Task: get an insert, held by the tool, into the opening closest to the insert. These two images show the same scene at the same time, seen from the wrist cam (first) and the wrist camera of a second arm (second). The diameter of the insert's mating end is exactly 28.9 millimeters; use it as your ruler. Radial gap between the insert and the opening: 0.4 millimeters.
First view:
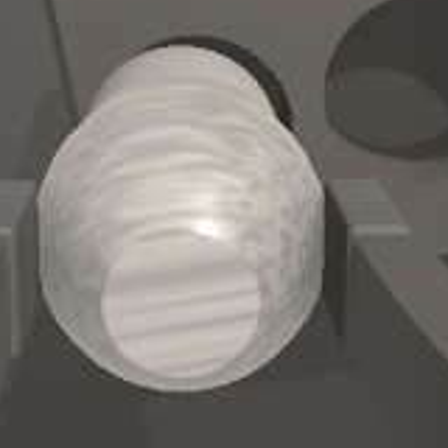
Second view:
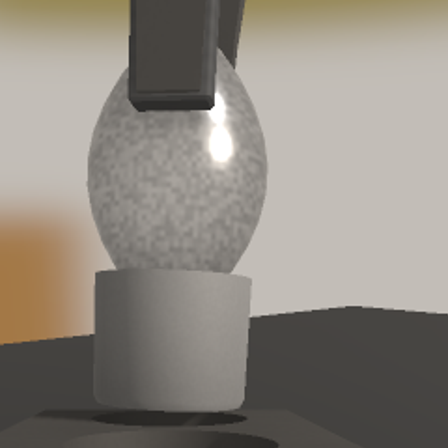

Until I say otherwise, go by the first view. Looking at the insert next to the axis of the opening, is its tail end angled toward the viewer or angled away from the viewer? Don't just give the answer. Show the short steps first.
Tip at (180,140)
50 mm back along its center line: (180,266)
If it were straight, that would be at (173,285)
The difference has a component of 19.1 px toward the viewer
At about 9.23 px/mm, that's 19.1 / 9.23 = 2.1 mm
Its tail end leans asin(2.1 / 50) = 2° that way, so its tip points away from the viewer
=> Toward
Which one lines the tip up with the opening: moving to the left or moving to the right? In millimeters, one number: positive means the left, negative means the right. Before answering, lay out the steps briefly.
Tip at (180,140), opening at (194,131)
Gap along the axis ≈ 2.6 mm
Pushed straight in, it lands at (180,135)
Its miss has a component of 14.2 px to the left
Scale that way ≈ 6.61 px/mm
Offset = 14.2 / 6.61 = 2.1 mm
=> -2.1
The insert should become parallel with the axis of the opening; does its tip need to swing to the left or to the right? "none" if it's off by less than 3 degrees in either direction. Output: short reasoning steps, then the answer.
Tip at (180,140)
50 mm back along its center line: (180,266)
If it were straight, that would be at (173,285)
The difference has a component of 7.3 px to the right
At about 10.03 px/mm, that's 7.3 / 10.03 = 0.7 mm
Its tail end leans asin(0.7 / 50) = 1° that way, so its tip points to the left
=> none
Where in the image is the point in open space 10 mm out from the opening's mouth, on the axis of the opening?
(194,151)
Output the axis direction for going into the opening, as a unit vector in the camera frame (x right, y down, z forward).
[0.03, -0.27, 0.96]
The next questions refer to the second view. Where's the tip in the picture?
(168,403)
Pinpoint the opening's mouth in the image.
(169,417)
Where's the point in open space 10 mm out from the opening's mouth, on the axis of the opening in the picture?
(169,364)
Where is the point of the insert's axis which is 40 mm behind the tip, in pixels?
(177,178)
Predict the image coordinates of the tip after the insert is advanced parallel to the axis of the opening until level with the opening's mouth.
(168,416)
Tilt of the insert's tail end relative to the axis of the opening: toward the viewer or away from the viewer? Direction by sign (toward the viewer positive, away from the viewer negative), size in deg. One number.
1
